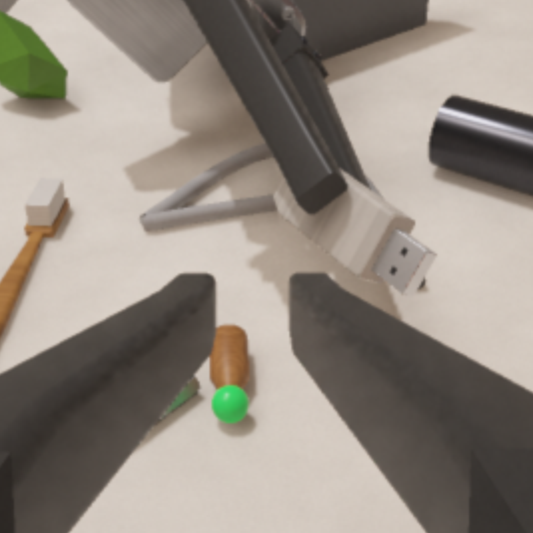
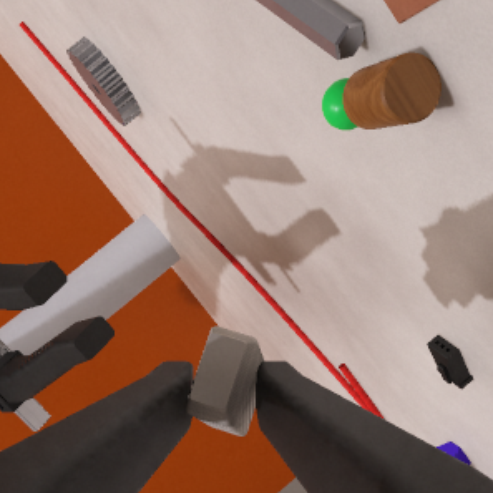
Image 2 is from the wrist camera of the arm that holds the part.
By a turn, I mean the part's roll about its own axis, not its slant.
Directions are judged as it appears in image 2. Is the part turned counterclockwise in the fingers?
No
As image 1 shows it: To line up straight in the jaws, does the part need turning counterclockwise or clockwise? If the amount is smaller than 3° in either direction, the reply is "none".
Clockwise
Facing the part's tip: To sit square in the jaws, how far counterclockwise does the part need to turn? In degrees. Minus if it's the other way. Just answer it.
-18
